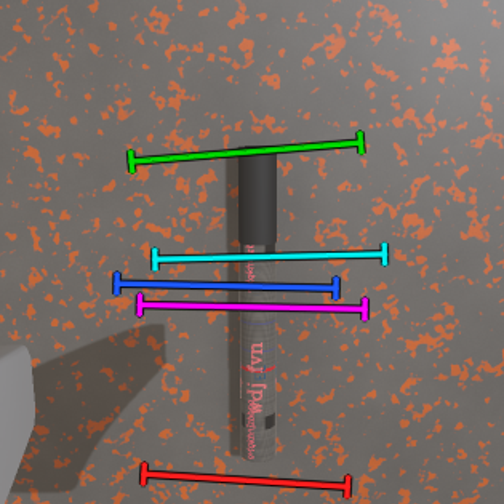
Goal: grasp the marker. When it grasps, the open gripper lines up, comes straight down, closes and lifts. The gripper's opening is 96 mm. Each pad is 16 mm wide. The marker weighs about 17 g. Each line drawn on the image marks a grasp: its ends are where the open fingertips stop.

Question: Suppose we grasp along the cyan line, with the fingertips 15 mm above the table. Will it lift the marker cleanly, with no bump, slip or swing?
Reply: No
